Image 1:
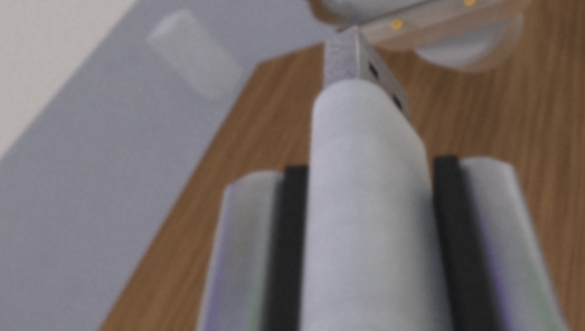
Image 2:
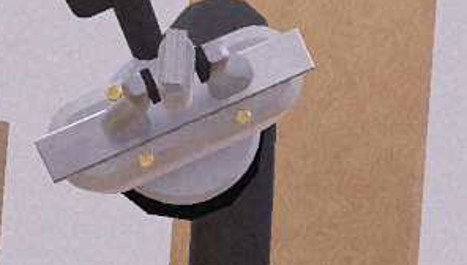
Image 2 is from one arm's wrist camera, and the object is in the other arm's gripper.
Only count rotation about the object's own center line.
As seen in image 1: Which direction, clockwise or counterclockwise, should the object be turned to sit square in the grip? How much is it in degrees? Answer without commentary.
Clockwise, 29 degrees
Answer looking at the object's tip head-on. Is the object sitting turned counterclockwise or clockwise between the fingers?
Clockwise
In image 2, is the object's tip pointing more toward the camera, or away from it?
Toward
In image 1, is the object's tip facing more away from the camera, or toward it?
Away
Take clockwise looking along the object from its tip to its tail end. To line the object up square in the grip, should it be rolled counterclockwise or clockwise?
Counterclockwise
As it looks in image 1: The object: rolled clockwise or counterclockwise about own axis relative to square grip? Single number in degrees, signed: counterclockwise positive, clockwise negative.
+29
